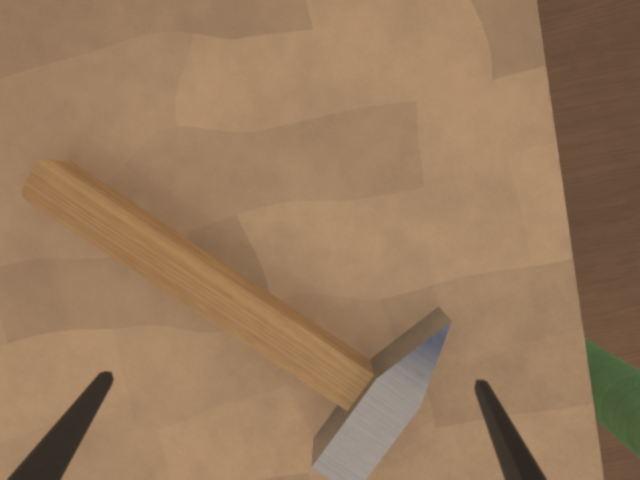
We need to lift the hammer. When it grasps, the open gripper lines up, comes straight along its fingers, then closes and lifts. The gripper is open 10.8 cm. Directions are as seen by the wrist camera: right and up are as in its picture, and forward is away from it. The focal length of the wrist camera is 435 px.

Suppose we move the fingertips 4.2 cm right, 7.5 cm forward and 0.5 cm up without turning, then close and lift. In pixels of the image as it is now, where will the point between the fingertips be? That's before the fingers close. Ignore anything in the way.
[392, 317]

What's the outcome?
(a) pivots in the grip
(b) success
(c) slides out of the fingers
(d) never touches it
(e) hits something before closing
d

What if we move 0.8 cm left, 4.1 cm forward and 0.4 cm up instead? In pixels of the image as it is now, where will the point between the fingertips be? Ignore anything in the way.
[279, 336]

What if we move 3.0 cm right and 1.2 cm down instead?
[393, 418]
